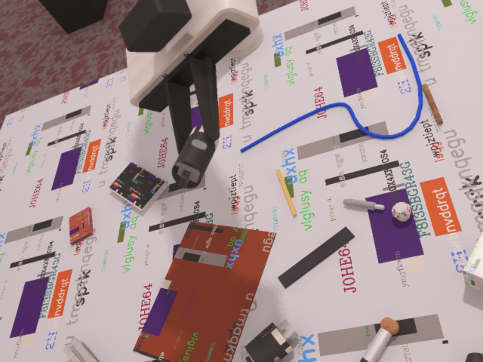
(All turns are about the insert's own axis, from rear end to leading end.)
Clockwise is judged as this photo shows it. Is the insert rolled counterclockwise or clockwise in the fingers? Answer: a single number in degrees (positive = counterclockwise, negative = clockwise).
25
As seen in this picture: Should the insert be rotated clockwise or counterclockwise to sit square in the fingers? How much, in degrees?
Clockwise, 25°
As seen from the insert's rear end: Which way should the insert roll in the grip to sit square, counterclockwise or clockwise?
Counterclockwise
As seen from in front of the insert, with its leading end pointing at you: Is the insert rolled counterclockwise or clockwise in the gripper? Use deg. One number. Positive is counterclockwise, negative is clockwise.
25
